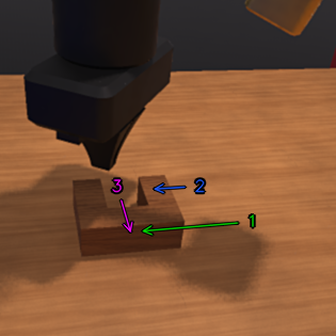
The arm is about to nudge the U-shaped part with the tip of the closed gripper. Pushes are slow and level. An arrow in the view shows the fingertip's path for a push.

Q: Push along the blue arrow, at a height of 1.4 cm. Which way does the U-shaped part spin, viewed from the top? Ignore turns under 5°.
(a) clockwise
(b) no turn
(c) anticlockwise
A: c
